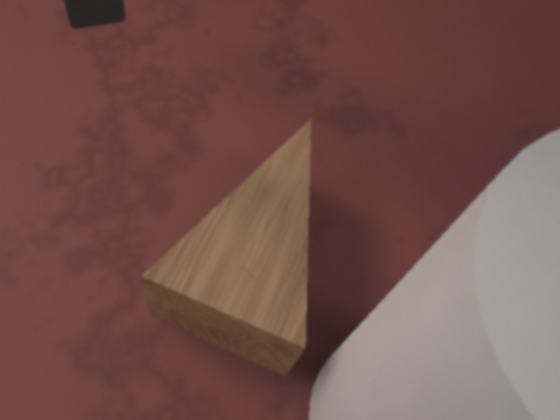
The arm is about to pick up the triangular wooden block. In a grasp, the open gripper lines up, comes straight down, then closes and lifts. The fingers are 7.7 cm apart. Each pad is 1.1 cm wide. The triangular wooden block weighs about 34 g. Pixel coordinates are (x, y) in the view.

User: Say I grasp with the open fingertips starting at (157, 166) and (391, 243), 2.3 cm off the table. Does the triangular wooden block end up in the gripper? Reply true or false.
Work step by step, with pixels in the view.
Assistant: Way in: clear.
The fingers overlap it by 1.2 cm from their tips.
Width at the pads: 2.1 cm
Once gripped, the pads press on it about 20° from head-on.
Weight: about 34 g
Center of mass: (248, 264), 2.0 cm horizontally from the middle of where it's gripped
The pads can hold that.
Answer: true
